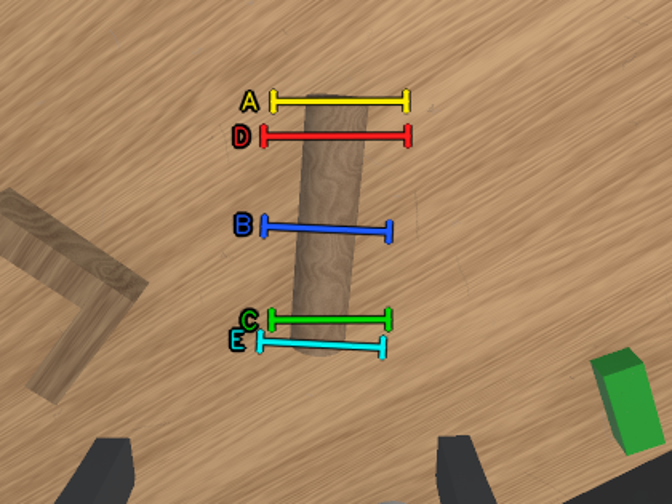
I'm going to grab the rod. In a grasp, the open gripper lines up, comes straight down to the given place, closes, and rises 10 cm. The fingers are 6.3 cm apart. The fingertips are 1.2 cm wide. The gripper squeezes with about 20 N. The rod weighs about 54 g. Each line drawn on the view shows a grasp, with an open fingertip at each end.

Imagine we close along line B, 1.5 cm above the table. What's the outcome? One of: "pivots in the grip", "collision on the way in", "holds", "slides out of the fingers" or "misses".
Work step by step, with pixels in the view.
Open fingertips: (264, 226) and (389, 231)
Way in: clear.
The fingers overlap it by 1.5 cm from their tips.
Width at the pads: 2.9 cm
Once gripped, the pads press on it about 5° from head-on.
Weight: about 54 g
Center of mass: (326, 228), 0.1 cm horizontally from the middle of where it's gripped
The pads can hold that.
Answer: holds
